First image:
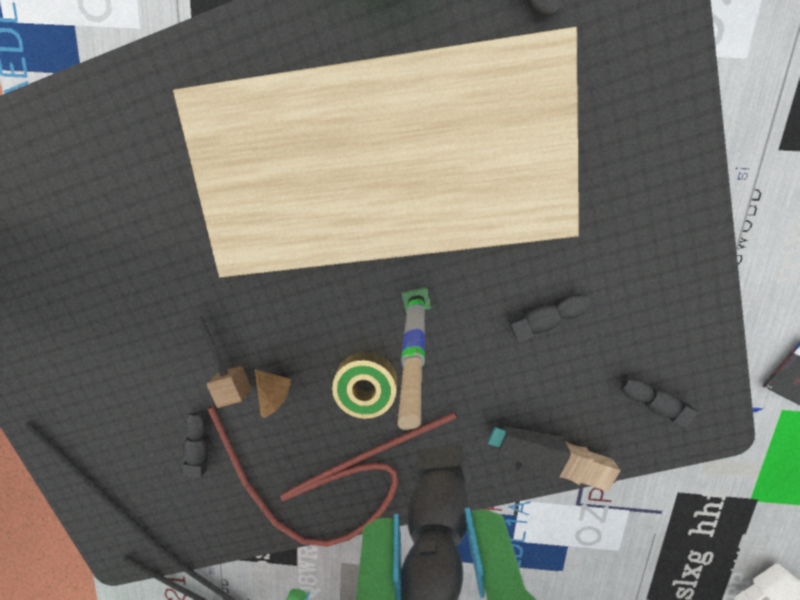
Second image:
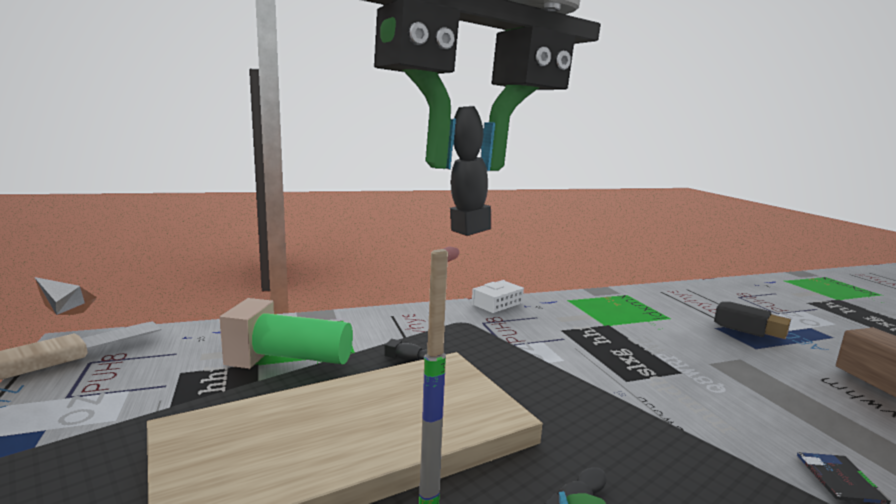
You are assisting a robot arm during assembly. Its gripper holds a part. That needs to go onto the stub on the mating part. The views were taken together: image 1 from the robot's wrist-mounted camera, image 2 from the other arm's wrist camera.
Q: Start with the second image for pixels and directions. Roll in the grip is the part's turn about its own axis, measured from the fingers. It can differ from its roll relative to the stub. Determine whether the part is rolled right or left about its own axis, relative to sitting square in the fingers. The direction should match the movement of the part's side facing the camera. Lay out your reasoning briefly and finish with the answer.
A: Across its leading end, its midline runs from (458, 233) to (483, 226)
Square in the fingers, that would run from (456, 233) to (485, 227)
So it's rolled about 9° right
Answer: right

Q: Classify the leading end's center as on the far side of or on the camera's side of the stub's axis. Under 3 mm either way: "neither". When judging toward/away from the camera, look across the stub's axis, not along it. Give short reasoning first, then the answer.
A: The second image: leading end at (471, 230), stub at (439, 250)
The first image: leading end at (444, 461), stub at (409, 423)
Let g be the gap along the axis, d the offset away from the second image's camera, and s the offset to the right in the second image
s ≈ 10.4 mm
In the second image it looks 7.3 mm out along the axis: 0.96 g + 0.27 d - 0.01 s = 7.3
In the first image it looks 8.4 mm out along the axis: 0.53 g - 0.79 d + 0.31 s = 8.4
Solving: g = 8.0 mm, d = -1.2 mm
Answer: neither

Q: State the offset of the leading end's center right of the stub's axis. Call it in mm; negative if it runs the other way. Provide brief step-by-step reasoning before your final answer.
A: Leading end at (471, 230), stub at (439, 250)
Gap along the axis ≈ 8.0 mm
Pushed straight on, it lands at (469, 253)
Its miss has a component of 30.5 px right
Scale that way ≈ 2.93 px/mm
Offset = 30.5 / 2.93 = 10.4 mm
Answer: 10.4

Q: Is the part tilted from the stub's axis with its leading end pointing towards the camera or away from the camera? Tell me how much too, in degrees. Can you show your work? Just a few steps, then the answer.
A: If it were straight, the part would be seen about 77° from end-on
It's seen about 73° from end-on
Its back end leans 77 - 73 = 4° towards the camera, so its leading end points away from the camera
Answer: away, 4 degrees

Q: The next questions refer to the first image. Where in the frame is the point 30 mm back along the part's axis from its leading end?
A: (432, 565)

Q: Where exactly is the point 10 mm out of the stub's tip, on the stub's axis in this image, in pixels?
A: (407, 446)

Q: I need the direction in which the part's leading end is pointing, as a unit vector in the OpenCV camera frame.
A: [0.17, -0.31, 0.94]

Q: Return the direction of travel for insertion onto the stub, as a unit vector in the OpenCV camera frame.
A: [0.06, -0.29, 0.96]

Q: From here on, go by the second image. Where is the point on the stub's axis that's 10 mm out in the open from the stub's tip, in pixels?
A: (440, 222)

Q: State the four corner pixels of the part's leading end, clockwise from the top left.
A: (450, 231), (475, 224), (492, 229), (466, 236)

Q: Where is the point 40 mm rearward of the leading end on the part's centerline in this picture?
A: (466, 107)

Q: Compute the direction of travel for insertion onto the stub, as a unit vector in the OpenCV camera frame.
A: [-0.04, 0.96, 0.27]

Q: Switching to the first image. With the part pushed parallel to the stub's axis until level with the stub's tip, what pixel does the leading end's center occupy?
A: (442, 442)
